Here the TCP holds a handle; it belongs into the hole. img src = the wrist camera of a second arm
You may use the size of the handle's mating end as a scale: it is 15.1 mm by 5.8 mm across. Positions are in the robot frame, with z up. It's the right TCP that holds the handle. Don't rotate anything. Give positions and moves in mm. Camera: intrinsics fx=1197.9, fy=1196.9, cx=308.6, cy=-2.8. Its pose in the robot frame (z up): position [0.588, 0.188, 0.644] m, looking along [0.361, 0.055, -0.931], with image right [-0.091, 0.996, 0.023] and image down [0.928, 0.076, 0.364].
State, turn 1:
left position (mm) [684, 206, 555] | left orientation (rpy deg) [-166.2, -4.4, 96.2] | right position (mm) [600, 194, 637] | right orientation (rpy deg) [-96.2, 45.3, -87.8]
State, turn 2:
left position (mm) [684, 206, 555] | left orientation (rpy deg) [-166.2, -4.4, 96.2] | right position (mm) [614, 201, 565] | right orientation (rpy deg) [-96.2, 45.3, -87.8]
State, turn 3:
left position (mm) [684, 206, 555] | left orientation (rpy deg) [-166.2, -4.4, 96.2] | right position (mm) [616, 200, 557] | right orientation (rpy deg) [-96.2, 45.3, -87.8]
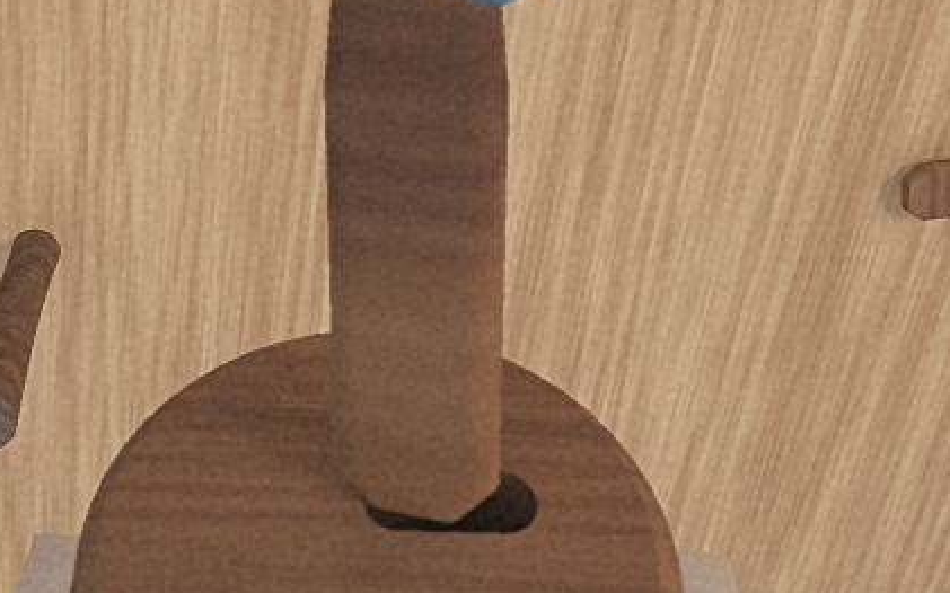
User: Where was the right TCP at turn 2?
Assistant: [614, 201, 565]

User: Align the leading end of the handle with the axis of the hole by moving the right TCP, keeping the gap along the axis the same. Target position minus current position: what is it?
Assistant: [0, 3, 0]
